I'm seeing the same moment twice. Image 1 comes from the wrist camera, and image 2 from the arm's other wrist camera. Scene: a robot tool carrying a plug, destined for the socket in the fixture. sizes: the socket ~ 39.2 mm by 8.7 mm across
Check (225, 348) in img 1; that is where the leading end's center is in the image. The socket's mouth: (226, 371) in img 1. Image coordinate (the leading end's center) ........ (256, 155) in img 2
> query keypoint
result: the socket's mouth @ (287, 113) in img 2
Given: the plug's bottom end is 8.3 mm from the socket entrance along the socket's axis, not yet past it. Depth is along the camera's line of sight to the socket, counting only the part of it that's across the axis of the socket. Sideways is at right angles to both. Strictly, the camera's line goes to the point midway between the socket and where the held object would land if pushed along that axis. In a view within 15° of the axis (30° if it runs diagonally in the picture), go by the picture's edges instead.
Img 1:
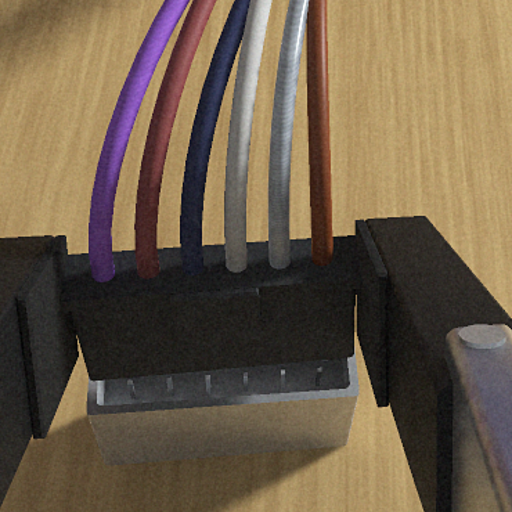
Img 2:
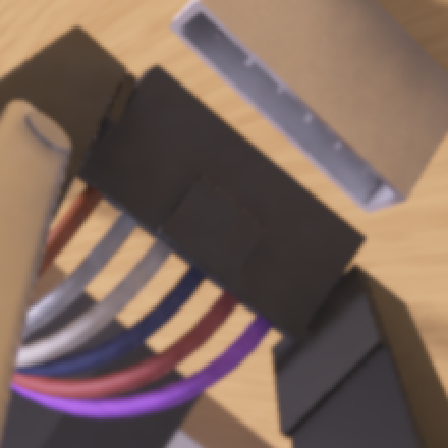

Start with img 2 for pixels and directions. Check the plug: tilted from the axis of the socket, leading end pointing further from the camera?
no
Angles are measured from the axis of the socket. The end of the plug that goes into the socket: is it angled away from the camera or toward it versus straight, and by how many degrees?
Toward the camera, 13°
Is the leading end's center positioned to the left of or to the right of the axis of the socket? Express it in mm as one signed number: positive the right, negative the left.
+0.1
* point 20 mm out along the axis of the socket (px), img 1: (223, 310)
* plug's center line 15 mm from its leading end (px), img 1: (216, 280)
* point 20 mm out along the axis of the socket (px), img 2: (210, 217)
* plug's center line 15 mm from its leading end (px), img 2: (194, 240)
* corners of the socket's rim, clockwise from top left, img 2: (177, 30), (200, 9), (396, 196), (365, 206)
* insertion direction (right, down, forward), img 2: [0.45, -0.70, 0.55]
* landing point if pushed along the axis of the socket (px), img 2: (287, 114)
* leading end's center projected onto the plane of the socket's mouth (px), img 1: (226, 371)
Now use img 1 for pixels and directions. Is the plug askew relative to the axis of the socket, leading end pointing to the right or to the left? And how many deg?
right, 3 degrees
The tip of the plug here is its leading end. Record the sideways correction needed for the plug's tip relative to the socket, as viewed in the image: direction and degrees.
Left, 3°
